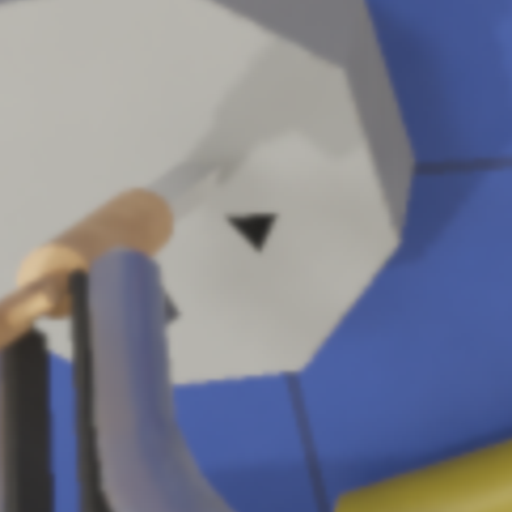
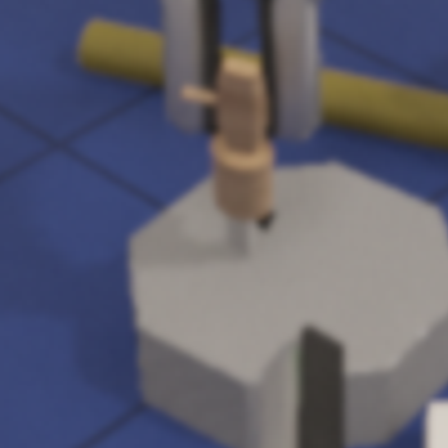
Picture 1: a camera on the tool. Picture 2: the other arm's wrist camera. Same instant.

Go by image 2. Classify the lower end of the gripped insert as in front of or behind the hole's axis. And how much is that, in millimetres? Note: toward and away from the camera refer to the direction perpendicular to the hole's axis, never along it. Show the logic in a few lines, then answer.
Image 2: tip at (243, 245), hole at (261, 219)
Image 1: tip at (204, 175), hole at (253, 227)
Let g be the gap along the axis, d the offset away from image 2's camera, and s the offset to the right in image 2
s ≈ -2.8 mm
In image 2 it looks -3.9 mm out along the axis: 0.78 g + 0.62 d = -3.9
In image 1 it looks -6.0 mm across the axis (right is positive): 0.93 d - 0.36 s = -6.0
Solving: g = 1.0 mm, d = -7.5 mm
Answer: In front, 7.5 mm
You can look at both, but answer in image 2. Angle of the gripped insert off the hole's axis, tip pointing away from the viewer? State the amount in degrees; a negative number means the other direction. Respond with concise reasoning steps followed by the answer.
If it were straight, the gripped insert would be seen about 51° from end-on
It's seen about 30° from end-on
Its rear end leans 51 - 30 = 21° toward the viewer, so its tip points away from the viewer
Answer: 21
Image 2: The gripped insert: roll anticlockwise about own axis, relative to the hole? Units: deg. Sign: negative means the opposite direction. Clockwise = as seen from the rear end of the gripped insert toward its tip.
0
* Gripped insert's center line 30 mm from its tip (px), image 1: (36, 296)
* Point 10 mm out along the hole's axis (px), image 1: (236, 289)
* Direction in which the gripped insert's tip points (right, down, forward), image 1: [0.58, -0.35, 0.74]
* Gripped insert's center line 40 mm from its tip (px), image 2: (241, 93)
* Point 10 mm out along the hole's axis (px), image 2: (260, 167)
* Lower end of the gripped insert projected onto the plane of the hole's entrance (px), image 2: (244, 251)
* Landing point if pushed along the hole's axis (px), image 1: (206, 169)
